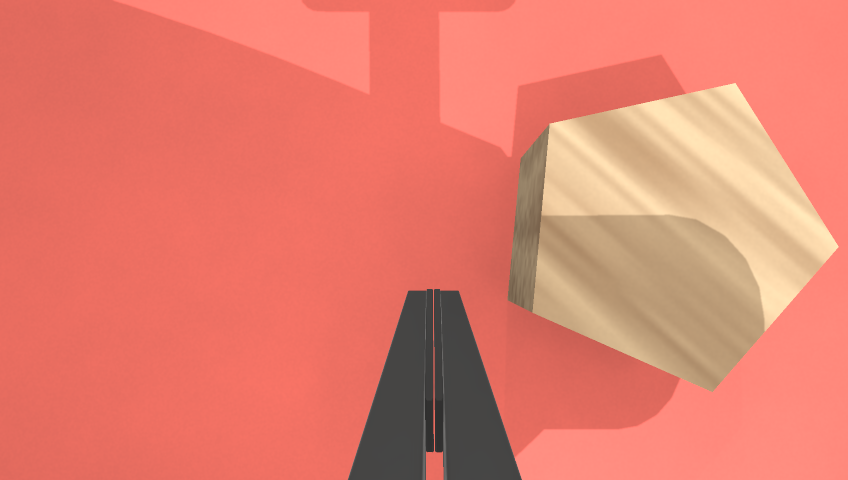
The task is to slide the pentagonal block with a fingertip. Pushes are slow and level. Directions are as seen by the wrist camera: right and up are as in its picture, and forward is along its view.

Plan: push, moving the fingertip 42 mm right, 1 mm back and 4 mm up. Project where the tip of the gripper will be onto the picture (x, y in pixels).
[636, 294]

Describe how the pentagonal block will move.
It slides, and turns counterclockwise by about 30° (seen from above).

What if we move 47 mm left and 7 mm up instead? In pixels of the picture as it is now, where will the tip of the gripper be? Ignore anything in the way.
[207, 277]
